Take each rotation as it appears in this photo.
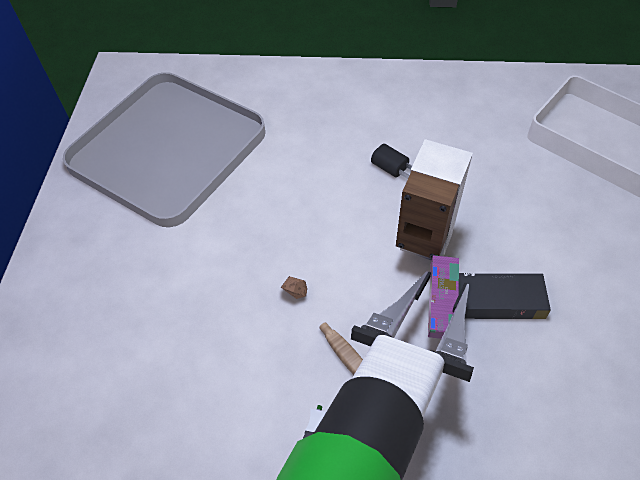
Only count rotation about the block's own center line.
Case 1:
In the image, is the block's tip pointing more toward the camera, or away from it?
away
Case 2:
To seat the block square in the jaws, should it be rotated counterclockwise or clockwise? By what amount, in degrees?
counterclockwise, 7°
